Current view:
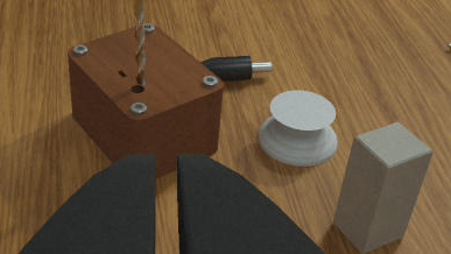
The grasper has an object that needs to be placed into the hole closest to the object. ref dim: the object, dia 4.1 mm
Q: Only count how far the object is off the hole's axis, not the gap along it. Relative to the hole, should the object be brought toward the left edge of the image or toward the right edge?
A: It should be brought toward the left edge.
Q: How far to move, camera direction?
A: 2.0 mm toward the camera.
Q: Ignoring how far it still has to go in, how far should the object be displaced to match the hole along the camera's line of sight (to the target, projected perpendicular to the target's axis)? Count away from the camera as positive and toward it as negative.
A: -2.0 mm
